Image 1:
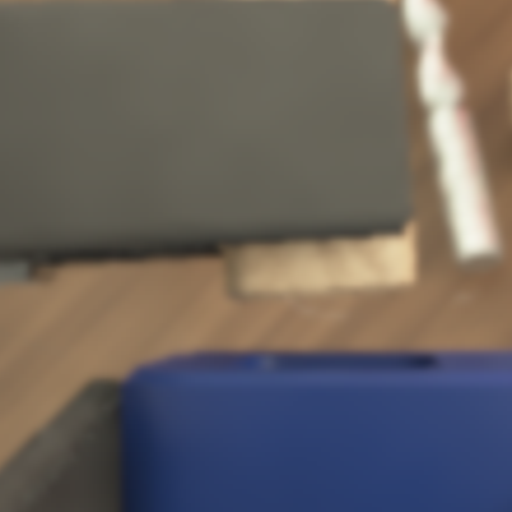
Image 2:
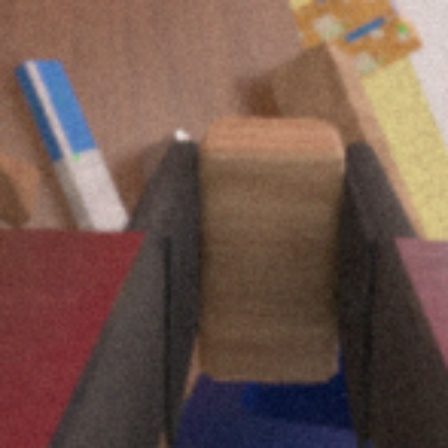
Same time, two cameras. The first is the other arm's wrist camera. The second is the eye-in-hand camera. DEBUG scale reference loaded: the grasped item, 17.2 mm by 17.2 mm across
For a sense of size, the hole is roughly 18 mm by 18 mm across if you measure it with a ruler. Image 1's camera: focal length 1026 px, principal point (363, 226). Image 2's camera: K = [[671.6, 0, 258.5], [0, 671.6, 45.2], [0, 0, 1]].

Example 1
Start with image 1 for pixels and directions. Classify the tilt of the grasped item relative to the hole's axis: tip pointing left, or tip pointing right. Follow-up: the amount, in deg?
4° right
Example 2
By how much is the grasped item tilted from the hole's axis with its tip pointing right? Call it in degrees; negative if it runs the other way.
4
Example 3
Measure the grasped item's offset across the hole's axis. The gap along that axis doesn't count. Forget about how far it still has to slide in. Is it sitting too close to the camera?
No
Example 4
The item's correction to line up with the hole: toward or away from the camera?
Toward
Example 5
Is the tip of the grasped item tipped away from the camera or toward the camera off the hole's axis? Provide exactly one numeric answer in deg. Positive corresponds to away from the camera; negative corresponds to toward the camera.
0
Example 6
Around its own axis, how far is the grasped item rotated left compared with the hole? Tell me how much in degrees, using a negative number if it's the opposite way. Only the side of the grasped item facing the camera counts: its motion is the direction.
-10
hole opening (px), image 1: (337, 360)
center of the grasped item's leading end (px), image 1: (316, 296)
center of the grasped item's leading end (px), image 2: (267, 344)
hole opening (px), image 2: (315, 383)
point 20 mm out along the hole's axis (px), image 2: (321, 238)
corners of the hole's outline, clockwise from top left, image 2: (262, 341), (383, 357), (382, 435), (235, 413)
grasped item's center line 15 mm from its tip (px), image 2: (269, 236)
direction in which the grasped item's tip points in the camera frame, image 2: [-0.02, 0.99, 0.13]
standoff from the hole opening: 5.8 mm
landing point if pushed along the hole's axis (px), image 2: (266, 386)
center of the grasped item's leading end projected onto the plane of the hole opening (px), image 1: (316, 356)
